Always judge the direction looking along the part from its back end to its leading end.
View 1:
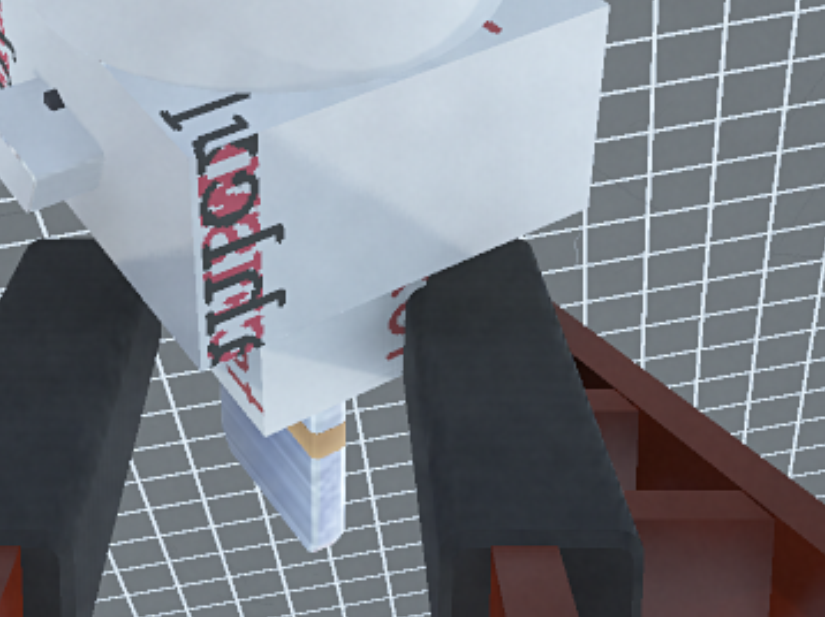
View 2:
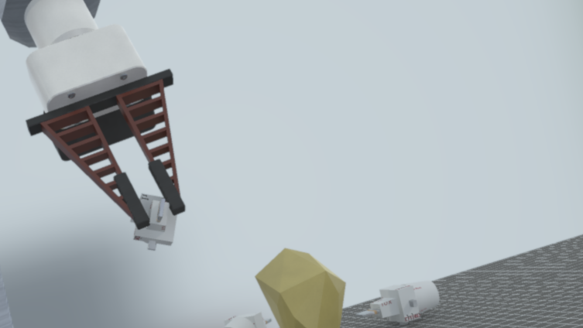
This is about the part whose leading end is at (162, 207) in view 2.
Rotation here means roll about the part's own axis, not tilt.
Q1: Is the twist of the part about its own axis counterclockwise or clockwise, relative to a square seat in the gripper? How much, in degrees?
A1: counterclockwise, 32°
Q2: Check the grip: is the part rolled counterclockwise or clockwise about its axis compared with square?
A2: counterclockwise
